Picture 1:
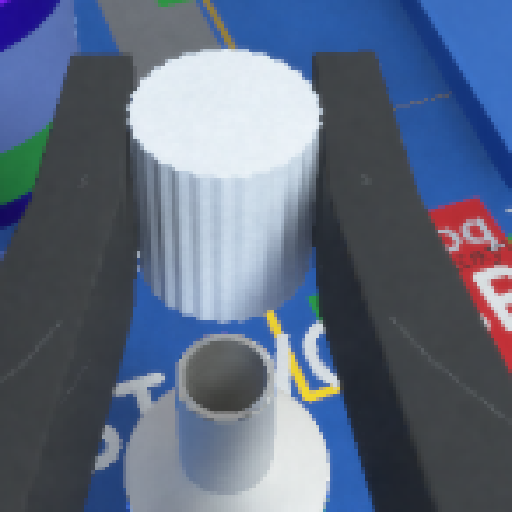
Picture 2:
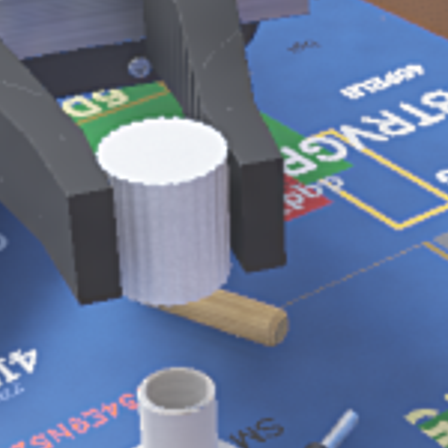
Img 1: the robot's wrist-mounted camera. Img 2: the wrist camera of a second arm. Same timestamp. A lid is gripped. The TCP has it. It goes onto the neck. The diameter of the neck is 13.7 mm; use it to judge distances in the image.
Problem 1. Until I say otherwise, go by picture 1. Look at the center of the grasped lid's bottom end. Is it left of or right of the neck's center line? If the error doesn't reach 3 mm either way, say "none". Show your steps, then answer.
Lower end at (224, 252), neck at (225, 375)
Gap along the axis ≈ 25.5 mm
Pushed straight on, it lands at (225, 373)
Its miss has a component of 0.0 px right
Scale that way ≈ 7.5 px/mm
Offset = 0.0 / 7.5 = 0.0 mm
Answer: none
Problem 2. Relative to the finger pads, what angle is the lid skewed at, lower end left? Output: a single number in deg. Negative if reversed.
0
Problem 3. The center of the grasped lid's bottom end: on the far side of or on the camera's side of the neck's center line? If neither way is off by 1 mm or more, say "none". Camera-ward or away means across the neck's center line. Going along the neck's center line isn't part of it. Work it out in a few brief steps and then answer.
Picture 1: lower end at (224, 252), neck at (225, 375)
Picture 2: lower end at (169, 269), neck at (176, 389)
Let g be the gap along the axis, d the offset away from picture 1's camera, and s the offset to the right in picture 1
s ≈ 0.0 mm
In picture 1 it looks 14.1 mm out along the axis: 0.54 g + 0.84 d = 14.1
In picture 2 it looks 20.1 mm out along the axis: 0.79 g - 0.59 d - 0.14 s = 20.1
Solving: g = 25.7 mm, d = 0.3 mm
Answer: none
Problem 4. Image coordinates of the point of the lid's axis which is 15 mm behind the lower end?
(224, 162)
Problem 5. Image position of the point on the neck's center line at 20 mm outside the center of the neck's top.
(224, 283)
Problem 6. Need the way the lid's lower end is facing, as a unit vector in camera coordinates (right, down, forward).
[0.00, 0.79, 0.62]
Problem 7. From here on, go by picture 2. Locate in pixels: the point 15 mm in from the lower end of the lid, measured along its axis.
(164, 192)
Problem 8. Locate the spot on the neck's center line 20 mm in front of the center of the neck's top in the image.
(170, 295)
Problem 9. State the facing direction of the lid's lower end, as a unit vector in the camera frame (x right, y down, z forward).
[0.03, 0.76, 0.65]
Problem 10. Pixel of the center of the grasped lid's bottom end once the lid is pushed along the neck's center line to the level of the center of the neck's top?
(176, 390)
